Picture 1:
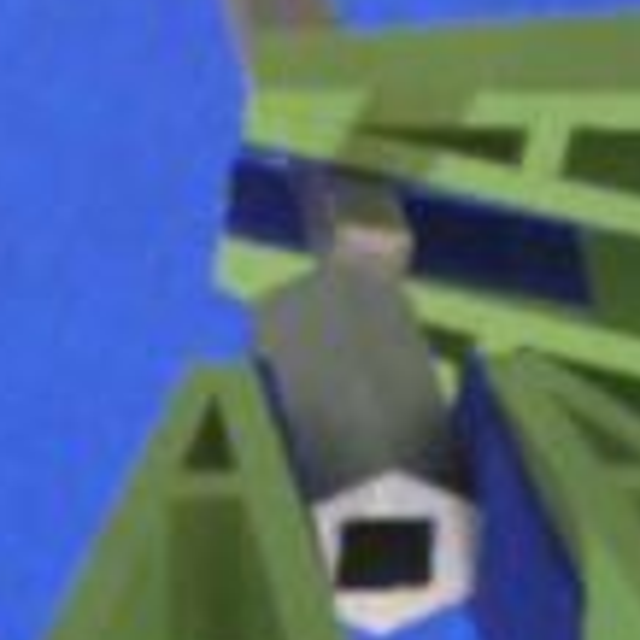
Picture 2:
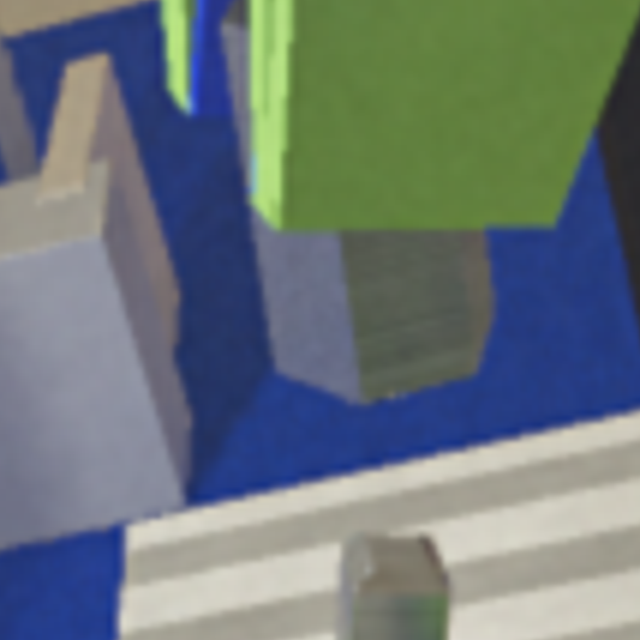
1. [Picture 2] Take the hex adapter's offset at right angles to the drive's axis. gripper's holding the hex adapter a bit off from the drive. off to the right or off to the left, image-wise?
to the left
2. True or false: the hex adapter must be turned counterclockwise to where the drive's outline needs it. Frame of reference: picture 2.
False
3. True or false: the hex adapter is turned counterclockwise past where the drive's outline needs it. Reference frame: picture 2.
True
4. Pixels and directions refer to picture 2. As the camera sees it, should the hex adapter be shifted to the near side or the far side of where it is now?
the near side
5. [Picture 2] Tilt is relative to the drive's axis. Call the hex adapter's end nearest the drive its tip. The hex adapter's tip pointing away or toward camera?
away
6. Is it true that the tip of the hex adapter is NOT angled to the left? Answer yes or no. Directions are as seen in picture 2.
yes
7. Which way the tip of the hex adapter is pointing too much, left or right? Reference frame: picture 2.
It points too much to the right.
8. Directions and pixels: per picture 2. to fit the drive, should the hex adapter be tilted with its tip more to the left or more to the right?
left
